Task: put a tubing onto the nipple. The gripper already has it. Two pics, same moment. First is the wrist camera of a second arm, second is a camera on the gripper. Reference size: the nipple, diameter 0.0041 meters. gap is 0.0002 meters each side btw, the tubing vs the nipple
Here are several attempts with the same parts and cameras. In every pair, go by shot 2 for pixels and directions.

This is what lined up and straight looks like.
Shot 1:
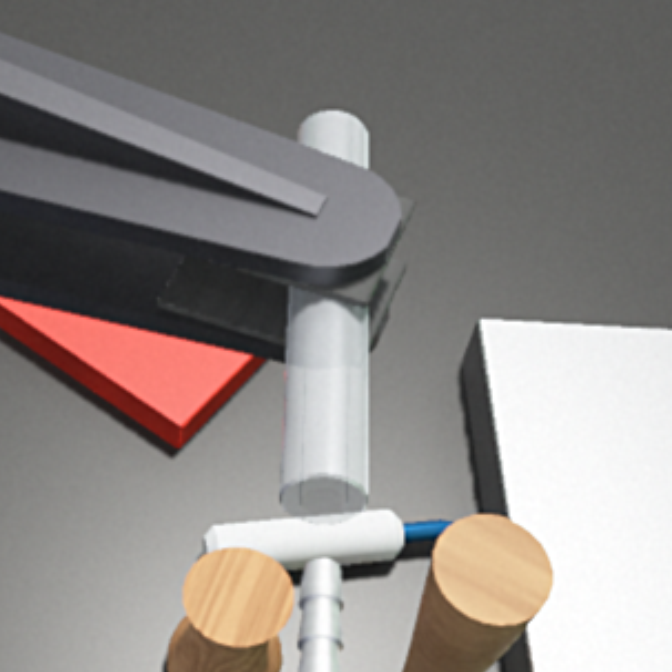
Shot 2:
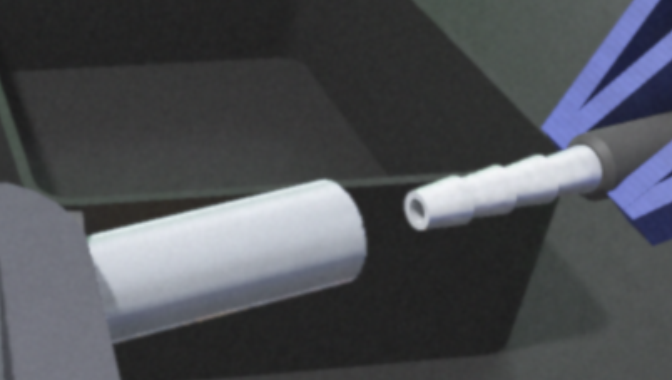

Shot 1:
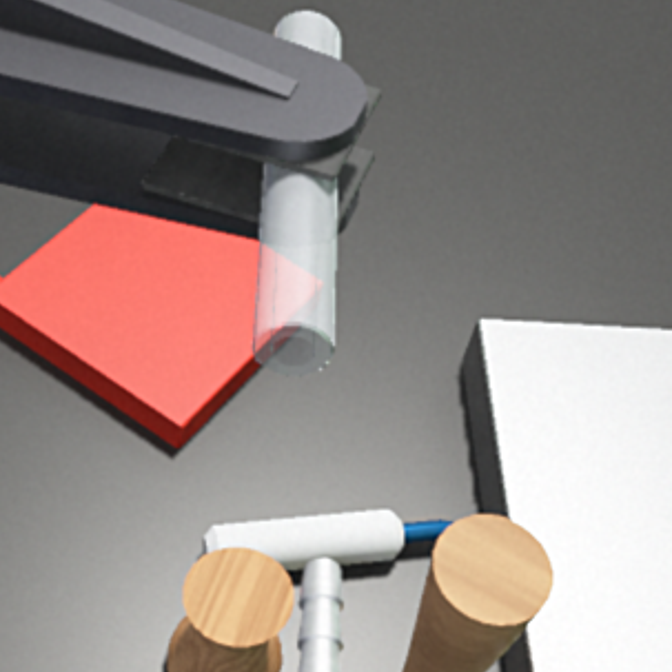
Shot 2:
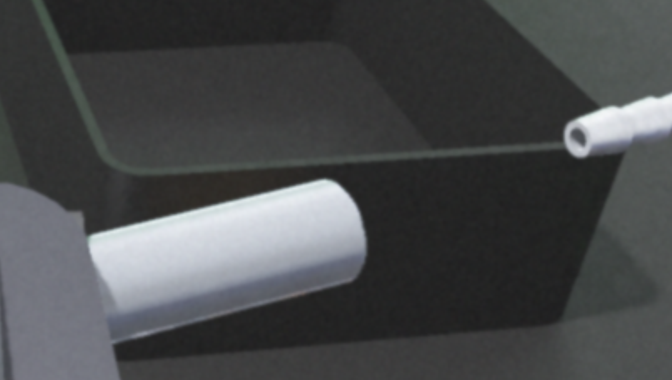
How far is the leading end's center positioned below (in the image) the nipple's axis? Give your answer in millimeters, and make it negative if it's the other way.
+2.6
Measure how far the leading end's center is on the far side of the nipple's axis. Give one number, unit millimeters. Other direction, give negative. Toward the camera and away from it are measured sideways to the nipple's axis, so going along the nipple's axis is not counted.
-2.4
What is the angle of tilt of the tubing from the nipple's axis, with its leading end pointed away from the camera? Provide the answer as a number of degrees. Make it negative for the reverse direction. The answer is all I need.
0
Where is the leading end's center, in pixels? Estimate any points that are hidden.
(337,230)
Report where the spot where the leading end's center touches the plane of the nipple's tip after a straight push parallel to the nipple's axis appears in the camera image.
(605,163)

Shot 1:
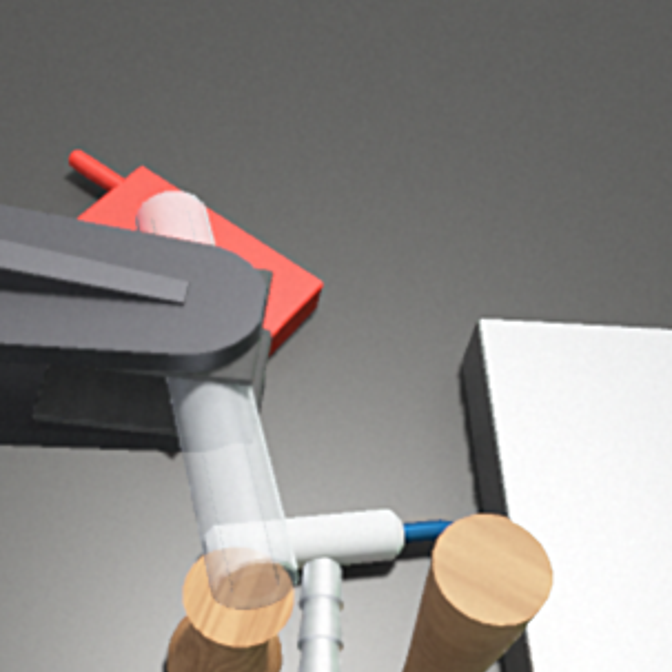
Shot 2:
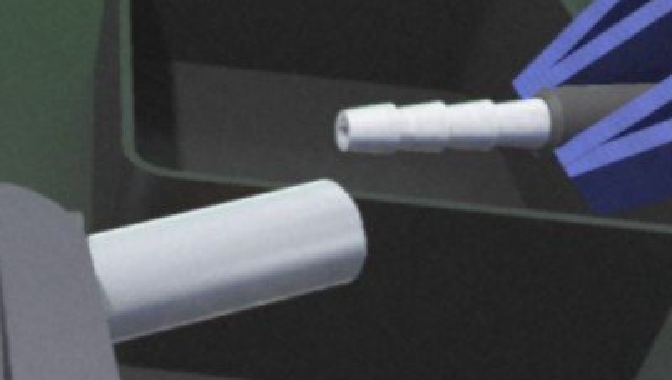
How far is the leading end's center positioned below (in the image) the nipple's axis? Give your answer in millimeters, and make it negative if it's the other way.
+8.1
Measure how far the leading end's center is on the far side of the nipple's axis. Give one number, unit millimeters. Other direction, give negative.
-1.0
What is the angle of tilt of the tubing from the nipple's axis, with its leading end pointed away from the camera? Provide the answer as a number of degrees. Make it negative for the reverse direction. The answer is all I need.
+10
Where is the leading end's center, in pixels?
(337,230)
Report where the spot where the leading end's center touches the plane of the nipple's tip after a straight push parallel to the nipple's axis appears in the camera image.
(350,229)

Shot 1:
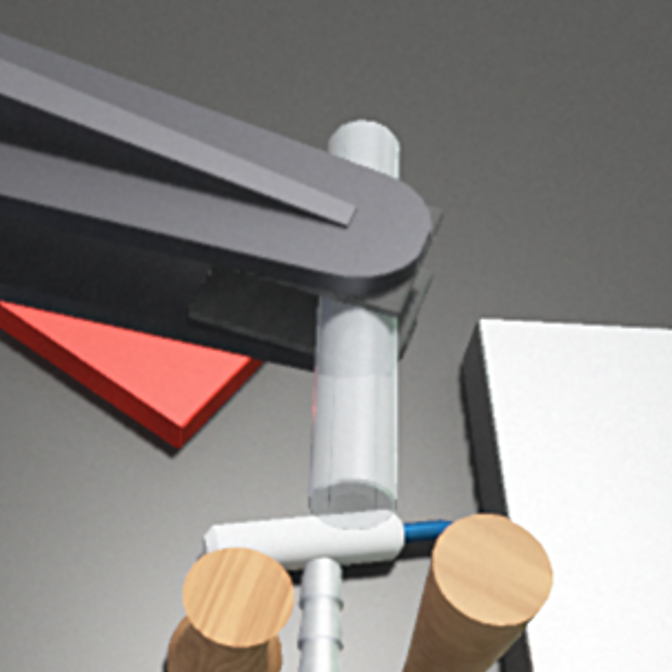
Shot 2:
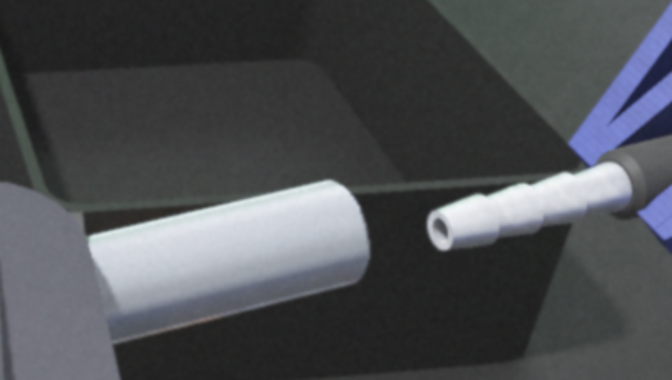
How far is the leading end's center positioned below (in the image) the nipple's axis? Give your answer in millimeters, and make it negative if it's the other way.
-1.8
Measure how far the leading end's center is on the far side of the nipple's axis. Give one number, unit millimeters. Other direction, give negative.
+2.0
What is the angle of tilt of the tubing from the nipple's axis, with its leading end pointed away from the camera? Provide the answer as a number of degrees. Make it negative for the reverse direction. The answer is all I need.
-1
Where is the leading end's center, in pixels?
(342,231)
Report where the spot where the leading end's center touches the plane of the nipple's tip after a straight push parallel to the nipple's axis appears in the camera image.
(420,212)

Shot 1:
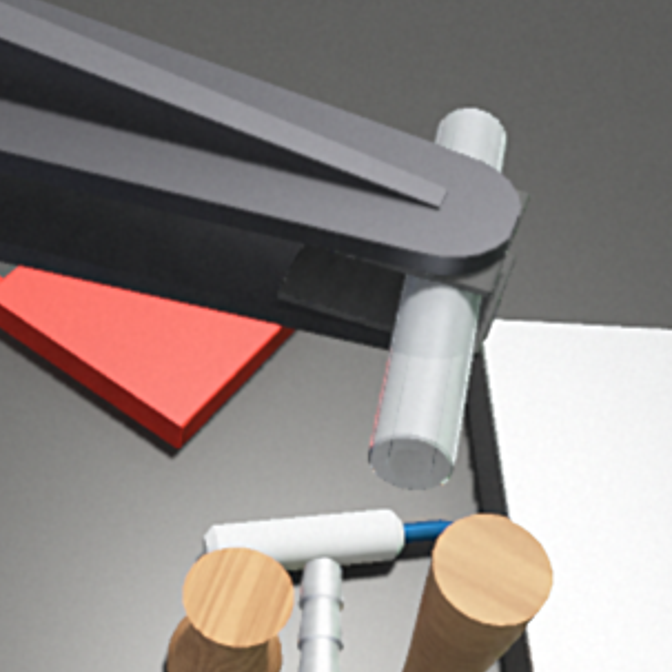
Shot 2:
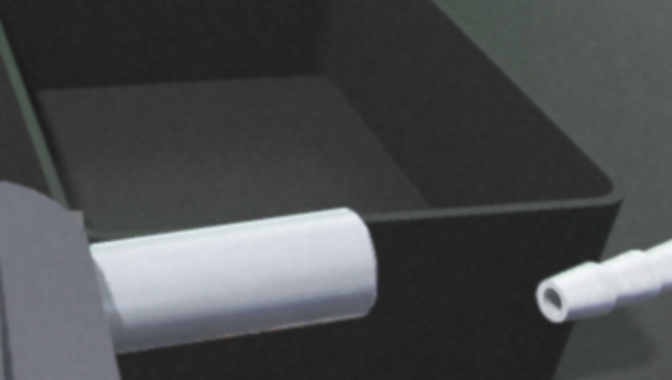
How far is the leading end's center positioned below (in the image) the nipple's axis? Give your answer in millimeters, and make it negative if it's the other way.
-6.7
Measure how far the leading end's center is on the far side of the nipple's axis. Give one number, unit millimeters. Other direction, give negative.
+4.8
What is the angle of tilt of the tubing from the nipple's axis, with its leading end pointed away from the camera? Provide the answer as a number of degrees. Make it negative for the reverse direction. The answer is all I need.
-8
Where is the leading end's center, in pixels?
(355,262)
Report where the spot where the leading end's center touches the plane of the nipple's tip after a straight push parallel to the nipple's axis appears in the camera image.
(487,228)
